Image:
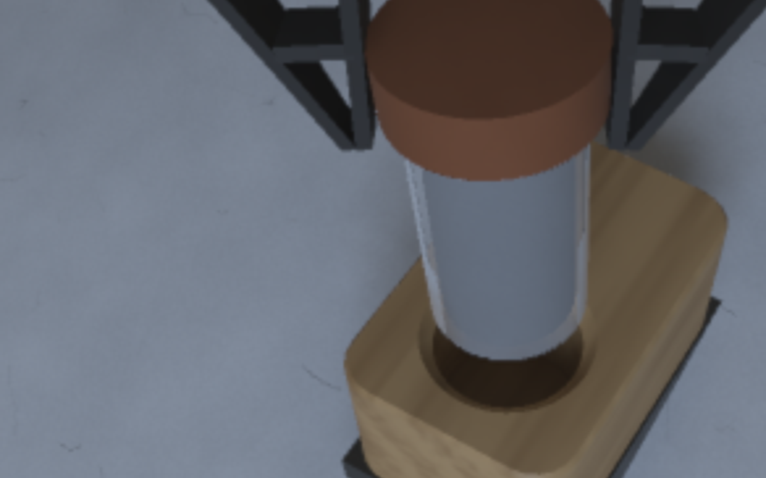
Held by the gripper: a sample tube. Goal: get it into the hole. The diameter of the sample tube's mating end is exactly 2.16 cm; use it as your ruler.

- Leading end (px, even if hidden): (509, 298)
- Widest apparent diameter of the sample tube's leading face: 140 px
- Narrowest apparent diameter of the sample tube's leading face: 112 px
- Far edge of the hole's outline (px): (507, 274)
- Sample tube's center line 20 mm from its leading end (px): (501, 205)
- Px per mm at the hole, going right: 6.7
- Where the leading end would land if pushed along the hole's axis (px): (509, 350)
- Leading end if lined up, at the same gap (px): (507, 283)

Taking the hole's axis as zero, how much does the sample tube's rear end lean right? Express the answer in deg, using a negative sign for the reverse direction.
-3

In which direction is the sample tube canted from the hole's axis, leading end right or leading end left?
Right

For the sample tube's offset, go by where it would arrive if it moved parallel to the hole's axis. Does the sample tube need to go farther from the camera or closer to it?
Farther from the camera, by 2.6 mm.
